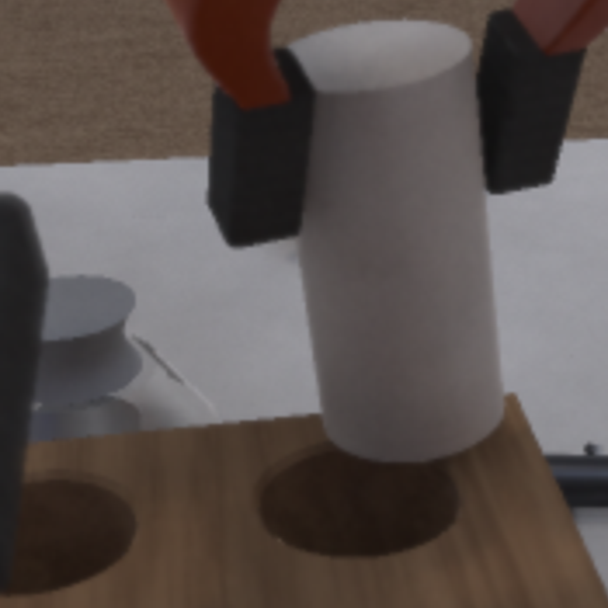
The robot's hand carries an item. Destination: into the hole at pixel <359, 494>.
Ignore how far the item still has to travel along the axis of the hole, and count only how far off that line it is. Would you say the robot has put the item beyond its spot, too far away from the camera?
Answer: Yes
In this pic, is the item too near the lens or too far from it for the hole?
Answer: Too far
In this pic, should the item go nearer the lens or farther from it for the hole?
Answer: Nearer
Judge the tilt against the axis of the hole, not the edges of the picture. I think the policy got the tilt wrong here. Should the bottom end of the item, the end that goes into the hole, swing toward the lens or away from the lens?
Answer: toward
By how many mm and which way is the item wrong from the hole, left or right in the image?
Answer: 8.3 mm right
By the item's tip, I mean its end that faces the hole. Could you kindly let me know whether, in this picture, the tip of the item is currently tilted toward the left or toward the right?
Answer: The tip is tilted toward the right.
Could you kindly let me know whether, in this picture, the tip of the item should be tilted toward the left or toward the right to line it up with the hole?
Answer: The tip should be tilted toward the left.
